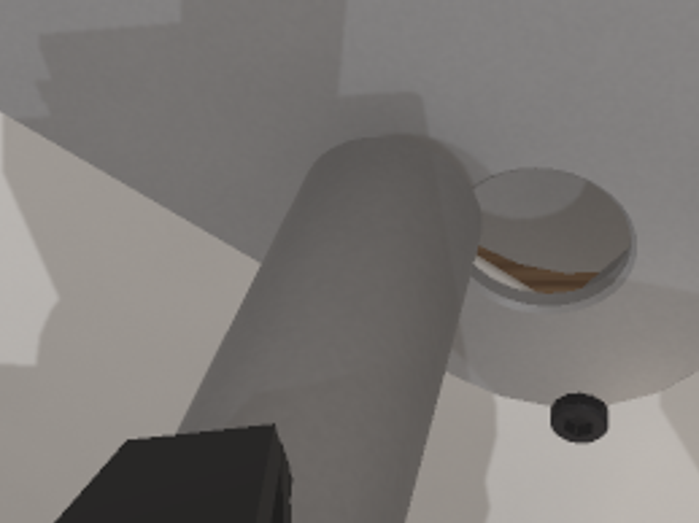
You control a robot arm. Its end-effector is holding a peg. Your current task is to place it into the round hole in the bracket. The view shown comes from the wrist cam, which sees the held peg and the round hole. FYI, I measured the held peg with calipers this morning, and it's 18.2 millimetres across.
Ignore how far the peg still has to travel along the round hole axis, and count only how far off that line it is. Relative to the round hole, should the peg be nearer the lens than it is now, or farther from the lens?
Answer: Farther

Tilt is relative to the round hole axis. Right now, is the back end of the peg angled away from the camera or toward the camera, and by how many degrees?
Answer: Toward the camera, 3.5 degrees

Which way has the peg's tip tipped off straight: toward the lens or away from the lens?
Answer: Away from the lens, by 3.5°.

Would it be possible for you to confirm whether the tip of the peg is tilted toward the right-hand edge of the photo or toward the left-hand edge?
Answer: It is tilted toward the right-hand edge.

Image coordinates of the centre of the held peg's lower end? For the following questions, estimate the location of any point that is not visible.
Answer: [395, 204]

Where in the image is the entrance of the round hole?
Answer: [540, 244]

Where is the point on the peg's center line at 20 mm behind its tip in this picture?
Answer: [344, 337]

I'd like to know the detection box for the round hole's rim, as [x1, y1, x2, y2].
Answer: [451, 173, 631, 309]

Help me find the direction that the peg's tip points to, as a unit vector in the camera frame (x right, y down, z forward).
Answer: [0.16, -0.56, 0.81]

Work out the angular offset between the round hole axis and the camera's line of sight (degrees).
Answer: 41.0

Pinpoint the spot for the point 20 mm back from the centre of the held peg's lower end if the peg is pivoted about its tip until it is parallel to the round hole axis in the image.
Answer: [353, 349]

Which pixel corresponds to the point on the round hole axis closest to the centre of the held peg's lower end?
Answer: [538, 260]

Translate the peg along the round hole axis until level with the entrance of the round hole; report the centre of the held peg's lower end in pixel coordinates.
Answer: [399, 188]
